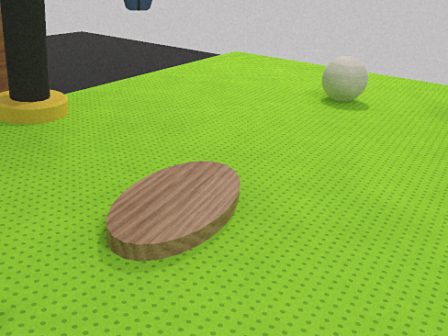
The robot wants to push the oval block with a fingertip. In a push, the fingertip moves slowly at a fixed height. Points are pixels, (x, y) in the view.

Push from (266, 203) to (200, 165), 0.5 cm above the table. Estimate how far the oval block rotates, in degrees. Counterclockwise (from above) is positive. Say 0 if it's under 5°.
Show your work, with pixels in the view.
In the view, it goes mostly left.
The center of mass is at (179, 202).
The push's line passes above the center of mass.
Pushing left, above the center of mass, turns it counterclockwise.
Answer: 21
